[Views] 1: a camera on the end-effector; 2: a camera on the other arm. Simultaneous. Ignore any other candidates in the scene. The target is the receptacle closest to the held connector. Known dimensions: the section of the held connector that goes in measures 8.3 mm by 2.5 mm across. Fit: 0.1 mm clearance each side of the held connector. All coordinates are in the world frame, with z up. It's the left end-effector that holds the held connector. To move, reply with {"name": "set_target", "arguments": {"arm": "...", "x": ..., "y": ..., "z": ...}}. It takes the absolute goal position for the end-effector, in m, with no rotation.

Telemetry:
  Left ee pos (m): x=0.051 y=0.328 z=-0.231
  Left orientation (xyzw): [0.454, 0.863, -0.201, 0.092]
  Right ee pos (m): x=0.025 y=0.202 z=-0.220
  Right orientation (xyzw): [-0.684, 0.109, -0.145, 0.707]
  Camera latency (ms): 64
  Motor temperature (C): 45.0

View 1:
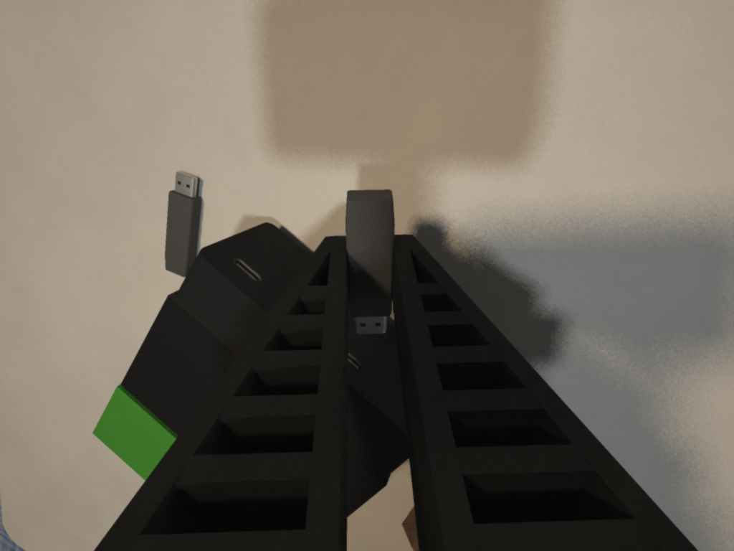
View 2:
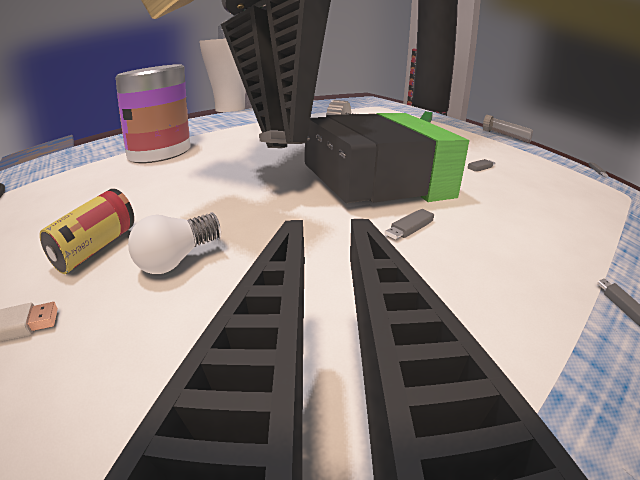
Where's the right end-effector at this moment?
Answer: x=0.025 y=0.202 z=-0.220
